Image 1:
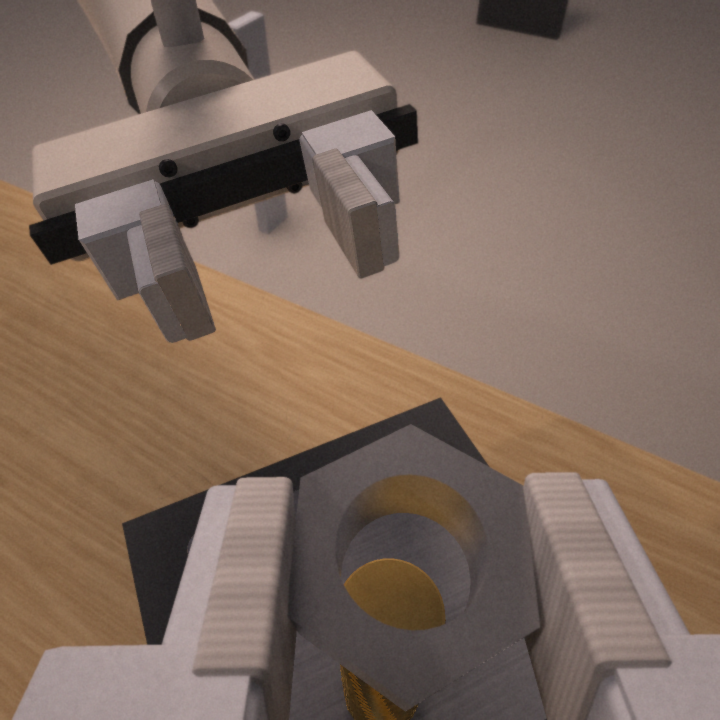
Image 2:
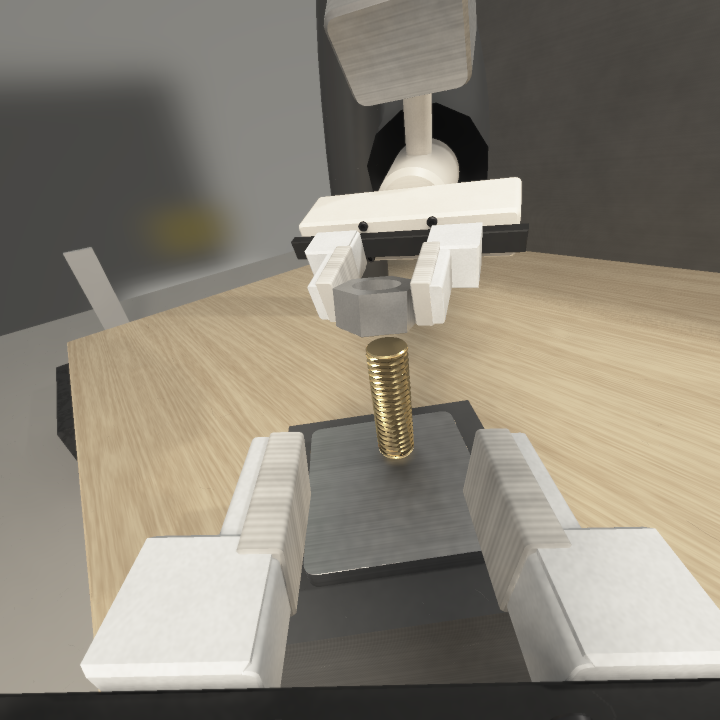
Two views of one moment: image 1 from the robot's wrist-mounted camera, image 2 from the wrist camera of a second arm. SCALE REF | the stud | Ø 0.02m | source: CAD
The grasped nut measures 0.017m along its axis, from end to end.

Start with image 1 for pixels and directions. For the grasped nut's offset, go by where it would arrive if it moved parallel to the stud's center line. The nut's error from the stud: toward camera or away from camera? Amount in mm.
Away from camera, 2.0 mm.
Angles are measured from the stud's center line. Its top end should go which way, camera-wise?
Away from the camera.
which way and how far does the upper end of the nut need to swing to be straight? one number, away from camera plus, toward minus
+7°
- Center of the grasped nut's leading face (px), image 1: [405, 576]
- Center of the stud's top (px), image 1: [390, 611]
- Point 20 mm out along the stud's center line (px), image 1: [395, 568]
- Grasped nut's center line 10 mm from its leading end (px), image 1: [408, 560]
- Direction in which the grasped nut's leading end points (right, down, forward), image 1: [0.02, 0.55, 0.84]
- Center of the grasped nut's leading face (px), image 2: [378, 323]
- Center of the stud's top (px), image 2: [386, 346]
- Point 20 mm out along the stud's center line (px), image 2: [382, 305]
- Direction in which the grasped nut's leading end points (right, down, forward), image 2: [0.07, 0.91, 0.41]
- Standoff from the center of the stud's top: 12.3 mm
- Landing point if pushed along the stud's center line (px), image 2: [381, 347]
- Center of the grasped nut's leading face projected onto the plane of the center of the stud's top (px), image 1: [401, 601]
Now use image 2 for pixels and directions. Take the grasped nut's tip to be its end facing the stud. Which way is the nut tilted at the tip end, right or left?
Left
